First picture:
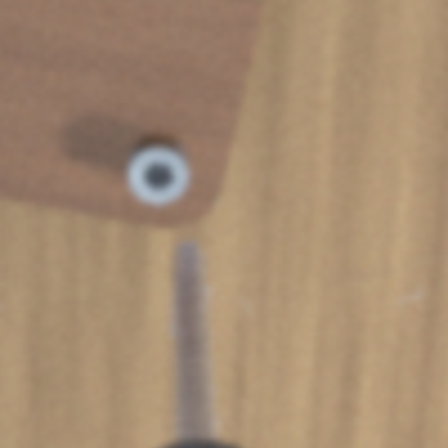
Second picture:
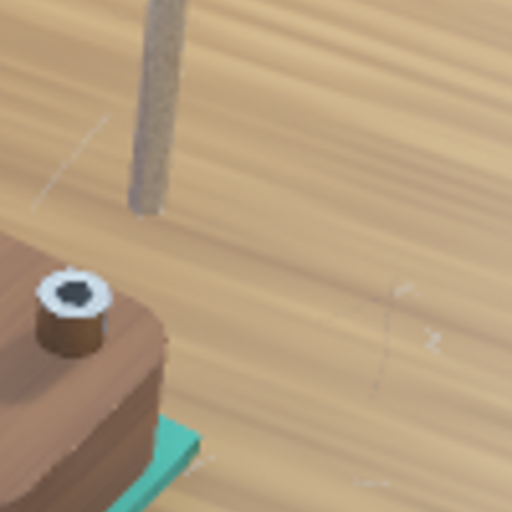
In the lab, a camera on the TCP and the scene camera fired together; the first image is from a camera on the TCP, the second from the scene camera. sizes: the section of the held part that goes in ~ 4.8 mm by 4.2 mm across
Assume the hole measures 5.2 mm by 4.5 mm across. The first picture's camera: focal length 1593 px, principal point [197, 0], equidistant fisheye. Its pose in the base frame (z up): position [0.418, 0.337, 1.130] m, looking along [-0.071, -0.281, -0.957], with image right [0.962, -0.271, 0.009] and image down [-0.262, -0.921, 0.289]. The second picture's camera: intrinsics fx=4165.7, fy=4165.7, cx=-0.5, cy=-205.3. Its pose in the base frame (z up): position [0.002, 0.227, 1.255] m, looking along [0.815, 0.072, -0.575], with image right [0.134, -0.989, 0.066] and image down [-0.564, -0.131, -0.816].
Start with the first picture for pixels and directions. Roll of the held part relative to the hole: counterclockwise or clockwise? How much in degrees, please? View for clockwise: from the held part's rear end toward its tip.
Unclear from this view: probably between 1.0 degrees clockwise and 32.0 degrees counterclockwise. A closer look or another angle would help.

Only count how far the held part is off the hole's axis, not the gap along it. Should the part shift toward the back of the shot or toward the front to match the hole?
Toward the front

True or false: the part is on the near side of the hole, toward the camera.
False

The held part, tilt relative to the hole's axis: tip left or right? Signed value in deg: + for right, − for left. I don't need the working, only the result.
-0.9

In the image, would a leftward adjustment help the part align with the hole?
Yes

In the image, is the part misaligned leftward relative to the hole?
No
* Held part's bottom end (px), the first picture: [188, 254]
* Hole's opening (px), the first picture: [158, 176]
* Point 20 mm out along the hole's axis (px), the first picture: [156, 232]
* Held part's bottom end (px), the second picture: [146, 206]
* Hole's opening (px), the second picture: [74, 293]
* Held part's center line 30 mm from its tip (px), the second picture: [166, 10]
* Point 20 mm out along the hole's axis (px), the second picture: [87, 170]
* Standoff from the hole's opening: 13.5 mm
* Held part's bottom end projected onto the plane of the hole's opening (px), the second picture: [137, 289]
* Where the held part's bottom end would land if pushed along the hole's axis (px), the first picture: [188, 216]
